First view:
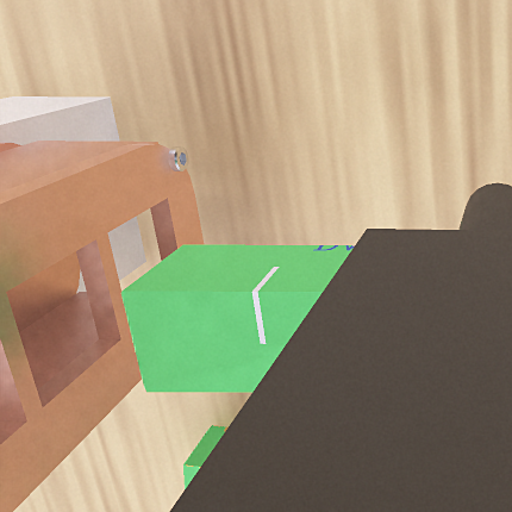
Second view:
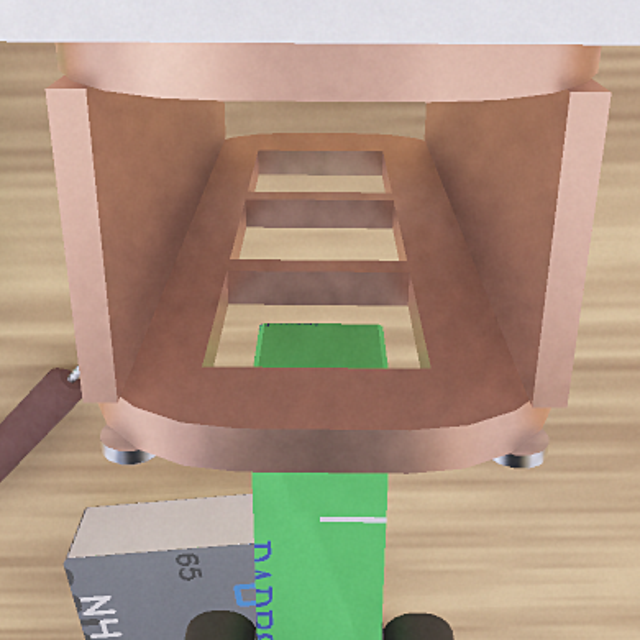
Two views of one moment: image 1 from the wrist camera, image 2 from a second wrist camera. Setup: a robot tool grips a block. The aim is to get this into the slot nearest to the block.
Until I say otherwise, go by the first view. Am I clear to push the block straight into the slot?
Yes. It's lined up and straight, so guide it straight in.
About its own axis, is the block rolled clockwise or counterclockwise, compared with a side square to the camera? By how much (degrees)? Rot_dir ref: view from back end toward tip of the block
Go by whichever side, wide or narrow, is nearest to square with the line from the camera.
Counterclockwise, 29°
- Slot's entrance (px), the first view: [71, 318]
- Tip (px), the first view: [161, 314]
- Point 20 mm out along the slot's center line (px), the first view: [185, 319]
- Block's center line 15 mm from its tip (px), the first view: [246, 314]
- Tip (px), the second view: [320, 352]
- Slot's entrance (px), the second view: [318, 257]
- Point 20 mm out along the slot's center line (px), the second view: [318, 385]
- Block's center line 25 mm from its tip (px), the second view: [320, 494]
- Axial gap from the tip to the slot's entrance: 15 mm
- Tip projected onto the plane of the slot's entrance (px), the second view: [321, 254]
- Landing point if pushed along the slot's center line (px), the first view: [74, 313]
